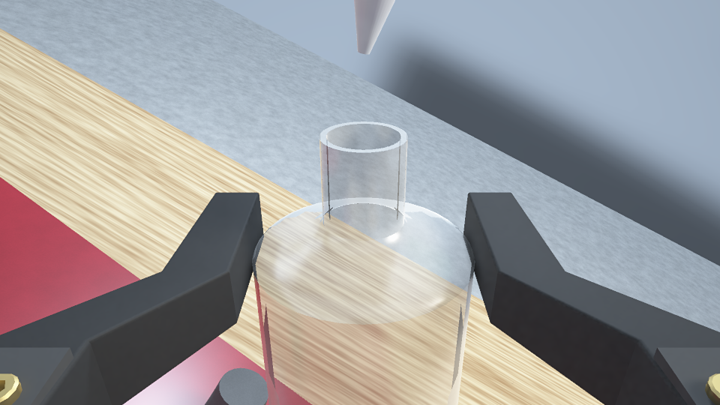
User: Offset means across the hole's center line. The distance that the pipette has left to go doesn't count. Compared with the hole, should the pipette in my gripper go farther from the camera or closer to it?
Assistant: It should go closer to the camera.
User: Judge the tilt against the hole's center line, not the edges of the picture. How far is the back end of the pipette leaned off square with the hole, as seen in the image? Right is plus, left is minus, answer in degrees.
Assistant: 11°
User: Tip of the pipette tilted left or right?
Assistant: Left
